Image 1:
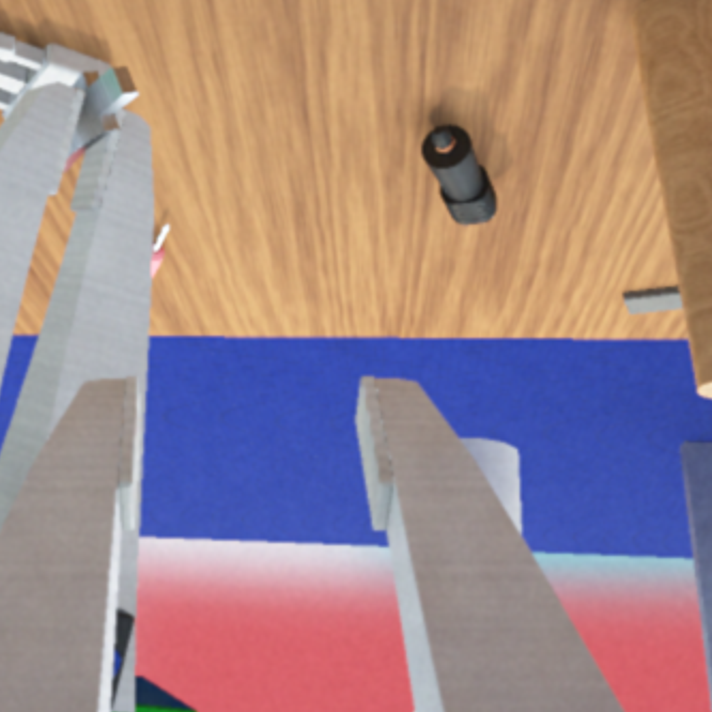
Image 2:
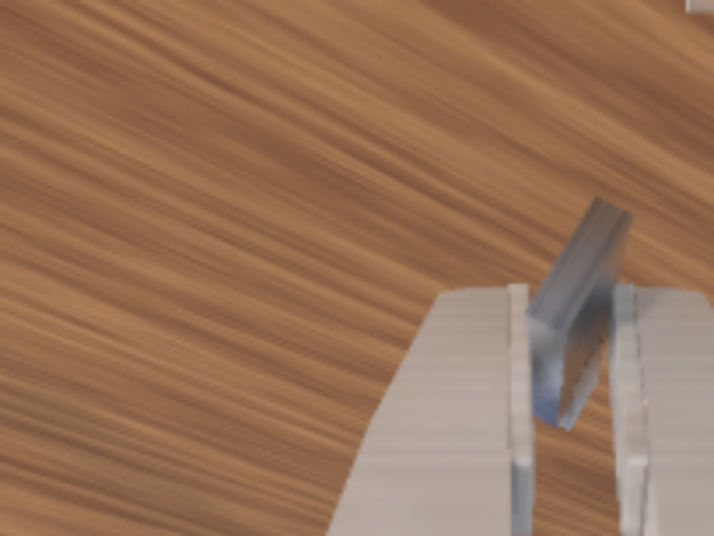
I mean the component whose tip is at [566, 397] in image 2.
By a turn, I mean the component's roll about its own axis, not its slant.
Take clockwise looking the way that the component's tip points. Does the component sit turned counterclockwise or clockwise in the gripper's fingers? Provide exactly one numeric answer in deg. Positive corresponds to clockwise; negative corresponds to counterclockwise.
30

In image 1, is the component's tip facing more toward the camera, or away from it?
toward

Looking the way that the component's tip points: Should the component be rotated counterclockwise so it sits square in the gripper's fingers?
yes

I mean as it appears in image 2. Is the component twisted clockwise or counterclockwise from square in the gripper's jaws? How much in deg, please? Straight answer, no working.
30° clockwise

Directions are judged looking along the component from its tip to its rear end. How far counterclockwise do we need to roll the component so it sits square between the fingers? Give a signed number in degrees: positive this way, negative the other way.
-30
